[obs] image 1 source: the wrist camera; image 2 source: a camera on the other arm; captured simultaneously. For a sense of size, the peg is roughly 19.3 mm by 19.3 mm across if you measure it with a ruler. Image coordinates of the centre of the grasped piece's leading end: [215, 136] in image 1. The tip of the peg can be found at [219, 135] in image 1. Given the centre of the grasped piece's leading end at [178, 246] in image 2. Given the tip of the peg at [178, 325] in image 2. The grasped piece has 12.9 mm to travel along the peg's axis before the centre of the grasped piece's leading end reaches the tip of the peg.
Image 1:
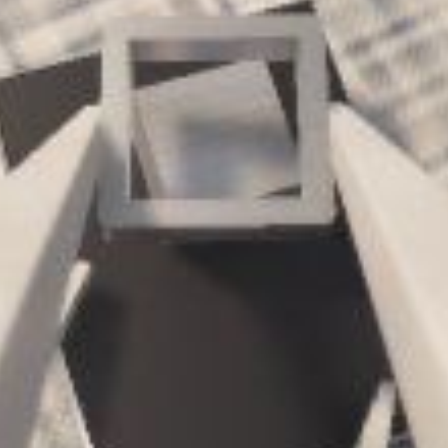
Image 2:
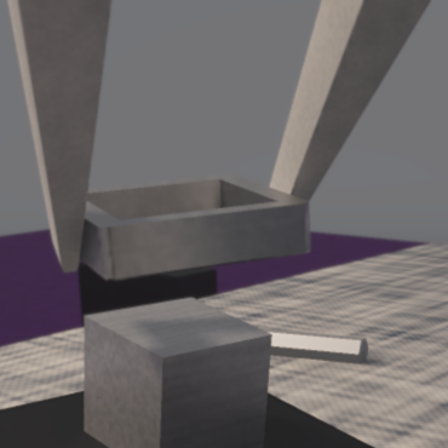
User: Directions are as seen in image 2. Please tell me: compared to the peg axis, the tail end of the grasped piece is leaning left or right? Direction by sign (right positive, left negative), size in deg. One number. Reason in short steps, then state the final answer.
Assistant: Leading end at [178, 246]
10 mm back along its center line: [172, 170]
If it were straight, that would be at [181, 171]
The difference has a component of 9.3 px left
At about 7.68 px/mm, that's 9.3 / 7.68 = 1.2 mm
Its tail end leans asin(1.2 / 10) = 7° that way, so its leading end points right
Final answer: -7

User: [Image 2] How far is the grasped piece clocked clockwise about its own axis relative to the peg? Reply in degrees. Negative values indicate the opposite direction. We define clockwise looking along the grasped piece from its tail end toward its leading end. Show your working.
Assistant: Across its leading end, its midline runs from [77, 259] to [271, 233]
Matched to the peg, that would run from [90, 265] to [256, 229]
So it's rolled about 17° clockwise
Final answer: 17

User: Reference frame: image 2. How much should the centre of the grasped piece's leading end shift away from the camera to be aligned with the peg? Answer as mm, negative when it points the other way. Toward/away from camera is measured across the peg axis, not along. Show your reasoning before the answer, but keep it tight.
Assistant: Image 2: leading end at [178, 246], peg at [178, 325]
Image 1: leading end at [215, 136], peg at [219, 135]
Let g be the gap along the axis, d the offset away from image 2's camera, and s the offset to the right in image 2
s ≈ -0.4 mm
In image 2 it looks 10.7 mm out along the axis: 0.94 g + 0.33 d = 10.7
In image 1 it looks -0.2 mm out along the axis: 0.32 g + 0.95 d - 0.03 s = -0.2
Solving: g = 13.0 mm, d = -4.6 mm
Final answer: 4.6

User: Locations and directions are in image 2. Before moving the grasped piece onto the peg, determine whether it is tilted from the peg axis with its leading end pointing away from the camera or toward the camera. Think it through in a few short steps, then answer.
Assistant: If it were straight, the grasped piece would be seen about 75° from end-on
It's seen about 78° from end-on
Its tail end leans 78 - 75 = 3° away from the camera, so its leading end points toward the camera
Final answer: Toward

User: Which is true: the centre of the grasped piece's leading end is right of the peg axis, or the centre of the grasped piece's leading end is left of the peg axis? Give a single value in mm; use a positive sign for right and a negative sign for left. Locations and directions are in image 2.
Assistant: -0.4

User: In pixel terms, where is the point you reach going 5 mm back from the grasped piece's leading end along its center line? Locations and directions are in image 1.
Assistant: [214, 120]

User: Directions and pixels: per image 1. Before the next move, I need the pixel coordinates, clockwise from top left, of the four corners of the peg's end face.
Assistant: [133, 90], [263, 56], [307, 181], [174, 220]

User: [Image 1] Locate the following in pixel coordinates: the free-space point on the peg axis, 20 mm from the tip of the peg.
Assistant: [236, 85]

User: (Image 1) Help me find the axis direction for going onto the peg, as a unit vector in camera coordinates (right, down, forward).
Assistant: [-0.16, 0.35, 0.92]

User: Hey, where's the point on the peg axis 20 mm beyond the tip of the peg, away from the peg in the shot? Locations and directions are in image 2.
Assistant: [183, 186]

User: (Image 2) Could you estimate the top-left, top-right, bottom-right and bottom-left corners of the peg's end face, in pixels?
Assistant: [84, 315], [191, 297], [272, 334], [162, 357]

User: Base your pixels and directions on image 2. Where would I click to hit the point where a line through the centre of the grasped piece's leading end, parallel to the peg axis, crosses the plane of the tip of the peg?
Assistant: [175, 335]

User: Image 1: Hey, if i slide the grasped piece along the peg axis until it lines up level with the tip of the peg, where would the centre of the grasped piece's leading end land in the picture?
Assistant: [206, 164]

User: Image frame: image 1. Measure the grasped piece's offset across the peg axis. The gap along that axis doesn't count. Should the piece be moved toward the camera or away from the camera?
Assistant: away from the camera

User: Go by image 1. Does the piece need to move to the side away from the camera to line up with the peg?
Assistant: Yes
